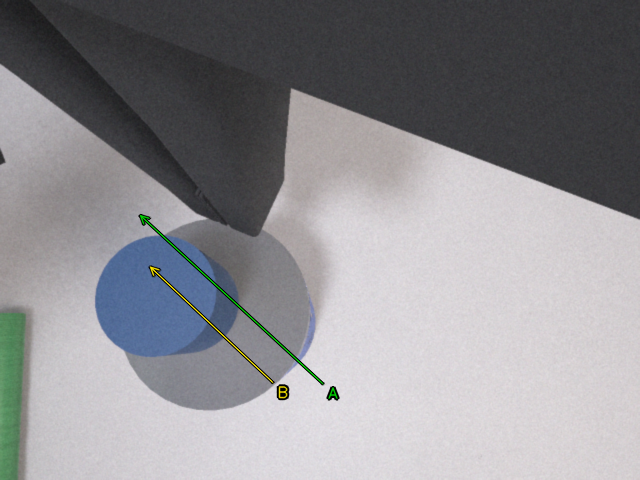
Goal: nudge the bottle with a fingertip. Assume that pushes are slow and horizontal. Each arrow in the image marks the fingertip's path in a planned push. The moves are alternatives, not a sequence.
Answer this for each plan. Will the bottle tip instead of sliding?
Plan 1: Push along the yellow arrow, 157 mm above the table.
Yes
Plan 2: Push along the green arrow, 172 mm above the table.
Yes
